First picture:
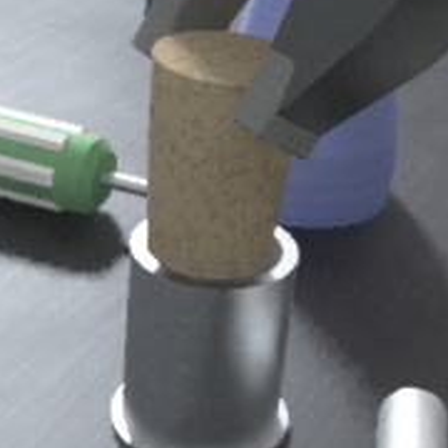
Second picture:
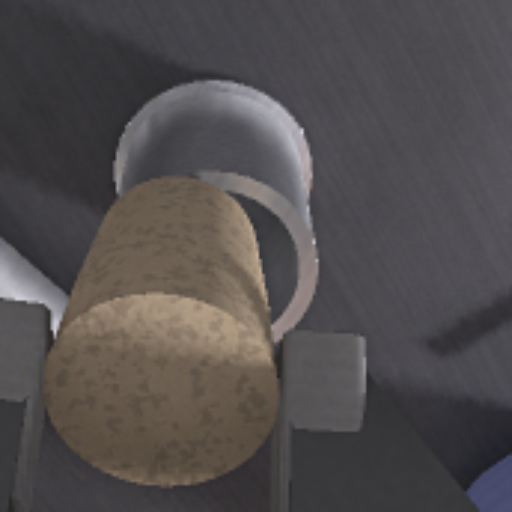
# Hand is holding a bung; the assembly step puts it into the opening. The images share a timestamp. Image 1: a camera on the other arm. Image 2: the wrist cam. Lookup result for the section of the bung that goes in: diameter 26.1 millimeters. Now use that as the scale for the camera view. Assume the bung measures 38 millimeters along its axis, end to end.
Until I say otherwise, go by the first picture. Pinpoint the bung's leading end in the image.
(208, 246)

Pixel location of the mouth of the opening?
(214, 246)

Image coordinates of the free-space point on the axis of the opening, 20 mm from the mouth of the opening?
(223, 153)

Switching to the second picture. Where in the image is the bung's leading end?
(177, 249)

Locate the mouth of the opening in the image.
(210, 270)

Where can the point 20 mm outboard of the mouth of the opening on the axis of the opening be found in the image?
(209, 335)

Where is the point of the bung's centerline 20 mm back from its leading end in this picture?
(169, 317)

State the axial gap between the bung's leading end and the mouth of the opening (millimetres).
4

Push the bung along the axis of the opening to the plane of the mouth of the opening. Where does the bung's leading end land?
(178, 239)

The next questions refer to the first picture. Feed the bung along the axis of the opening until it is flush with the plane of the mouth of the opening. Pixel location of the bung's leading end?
(207, 263)

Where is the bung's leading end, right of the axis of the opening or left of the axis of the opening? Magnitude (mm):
1 mm left

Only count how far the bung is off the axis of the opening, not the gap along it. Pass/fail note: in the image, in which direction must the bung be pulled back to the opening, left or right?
Right

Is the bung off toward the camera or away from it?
toward
